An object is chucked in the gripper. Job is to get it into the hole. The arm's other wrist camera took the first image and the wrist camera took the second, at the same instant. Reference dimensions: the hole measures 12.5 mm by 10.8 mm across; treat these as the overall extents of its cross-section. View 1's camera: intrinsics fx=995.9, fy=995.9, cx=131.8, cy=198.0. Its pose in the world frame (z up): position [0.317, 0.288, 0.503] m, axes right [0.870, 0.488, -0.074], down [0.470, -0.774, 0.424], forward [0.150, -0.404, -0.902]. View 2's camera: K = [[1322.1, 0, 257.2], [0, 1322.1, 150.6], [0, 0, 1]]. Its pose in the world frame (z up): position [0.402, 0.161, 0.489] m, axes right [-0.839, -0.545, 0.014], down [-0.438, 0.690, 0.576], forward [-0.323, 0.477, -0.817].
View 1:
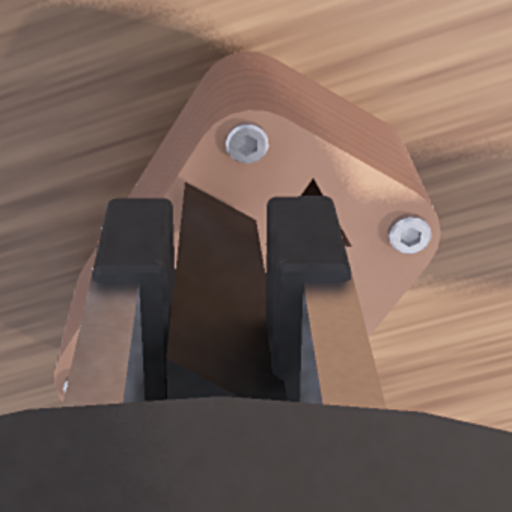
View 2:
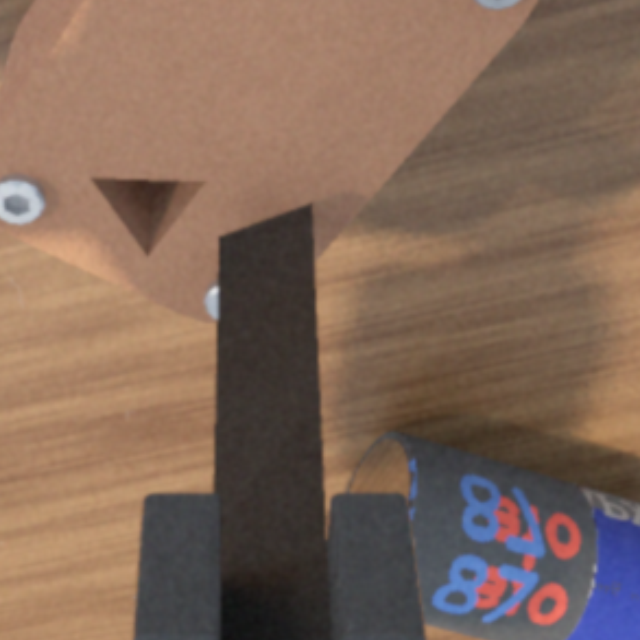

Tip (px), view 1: [209, 220]
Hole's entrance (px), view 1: [310, 223]
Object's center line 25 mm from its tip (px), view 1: [209, 277]
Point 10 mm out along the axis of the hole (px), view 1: [316, 256]
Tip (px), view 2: [279, 236]
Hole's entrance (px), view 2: [147, 206]
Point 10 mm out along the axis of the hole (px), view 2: [142, 265]
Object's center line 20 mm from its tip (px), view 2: [282, 393]
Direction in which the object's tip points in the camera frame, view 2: [0.00, -0.72, 0.69]
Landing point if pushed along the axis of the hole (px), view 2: [278, 221]
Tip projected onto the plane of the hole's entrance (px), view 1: [209, 211]

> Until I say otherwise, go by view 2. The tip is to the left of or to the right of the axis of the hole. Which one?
Right

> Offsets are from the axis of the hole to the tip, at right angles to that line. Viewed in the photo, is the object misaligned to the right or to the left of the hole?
Right

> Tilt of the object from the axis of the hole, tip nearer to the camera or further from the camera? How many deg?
Nearer, 11 degrees

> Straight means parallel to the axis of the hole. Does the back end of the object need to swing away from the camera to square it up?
No

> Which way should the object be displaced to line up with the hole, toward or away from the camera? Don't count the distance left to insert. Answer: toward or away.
toward

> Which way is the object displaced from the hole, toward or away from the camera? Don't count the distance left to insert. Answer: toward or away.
away

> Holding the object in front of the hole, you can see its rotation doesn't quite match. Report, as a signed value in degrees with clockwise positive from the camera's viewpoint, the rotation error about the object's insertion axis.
-32 degrees

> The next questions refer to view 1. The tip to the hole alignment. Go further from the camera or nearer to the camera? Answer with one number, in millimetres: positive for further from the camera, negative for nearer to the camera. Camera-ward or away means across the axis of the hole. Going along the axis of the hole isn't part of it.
+3.3

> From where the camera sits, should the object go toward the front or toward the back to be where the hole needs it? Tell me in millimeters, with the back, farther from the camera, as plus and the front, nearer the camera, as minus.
+3.3 mm

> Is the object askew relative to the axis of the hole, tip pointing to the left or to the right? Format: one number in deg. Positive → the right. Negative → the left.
-1

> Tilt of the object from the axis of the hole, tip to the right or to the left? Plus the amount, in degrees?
Left, 1 degree
